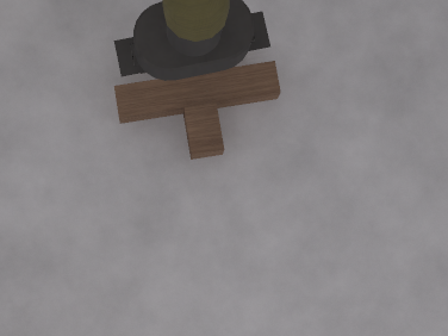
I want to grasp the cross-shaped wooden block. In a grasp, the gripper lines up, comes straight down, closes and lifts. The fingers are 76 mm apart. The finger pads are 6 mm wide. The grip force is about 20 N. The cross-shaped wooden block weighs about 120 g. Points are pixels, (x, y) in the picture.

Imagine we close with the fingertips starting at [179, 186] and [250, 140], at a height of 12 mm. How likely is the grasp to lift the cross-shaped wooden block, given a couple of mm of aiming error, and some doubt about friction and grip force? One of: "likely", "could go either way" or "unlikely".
unlikely
